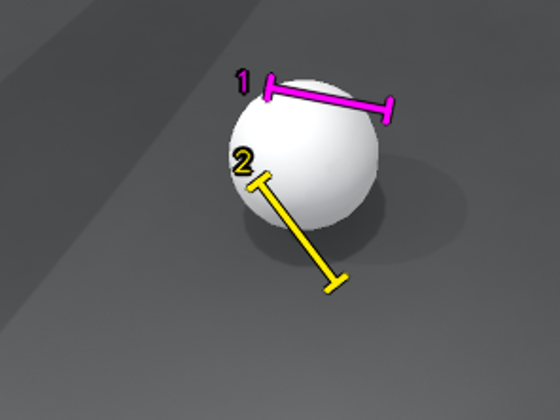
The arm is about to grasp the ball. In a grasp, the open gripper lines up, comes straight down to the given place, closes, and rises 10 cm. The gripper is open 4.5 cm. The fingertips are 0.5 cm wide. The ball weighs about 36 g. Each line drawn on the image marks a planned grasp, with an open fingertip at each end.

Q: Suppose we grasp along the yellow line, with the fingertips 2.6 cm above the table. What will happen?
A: A finger hits the ball on the way in.
